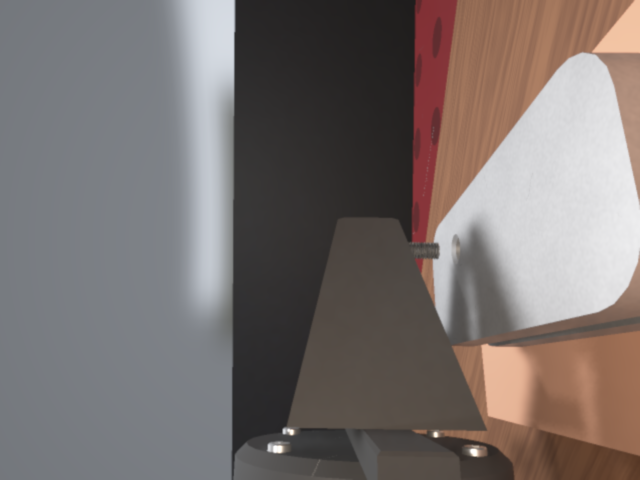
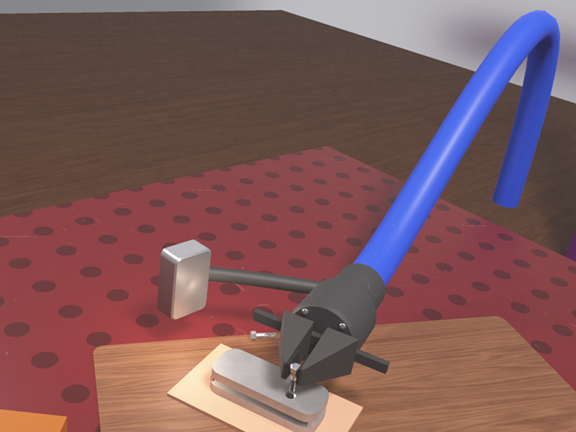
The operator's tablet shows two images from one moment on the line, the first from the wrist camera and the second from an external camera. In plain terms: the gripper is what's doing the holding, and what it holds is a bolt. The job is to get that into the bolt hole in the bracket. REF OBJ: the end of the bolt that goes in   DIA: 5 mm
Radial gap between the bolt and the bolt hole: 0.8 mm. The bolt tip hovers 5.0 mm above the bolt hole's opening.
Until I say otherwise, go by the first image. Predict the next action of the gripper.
Shift the bolt 0.6 mm toward the top of the picture. Then slide it straight in.
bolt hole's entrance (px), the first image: [455, 249]
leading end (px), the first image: [438, 250]
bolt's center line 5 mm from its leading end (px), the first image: [420, 250]
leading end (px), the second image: [291, 389]
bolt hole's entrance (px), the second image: [290, 395]
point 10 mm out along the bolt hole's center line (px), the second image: [292, 385]
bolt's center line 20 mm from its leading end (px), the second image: [295, 370]
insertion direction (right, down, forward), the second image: [-0.14, 0.89, 0.43]
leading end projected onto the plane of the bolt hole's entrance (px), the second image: [290, 394]
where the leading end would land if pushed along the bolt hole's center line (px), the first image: [455, 251]
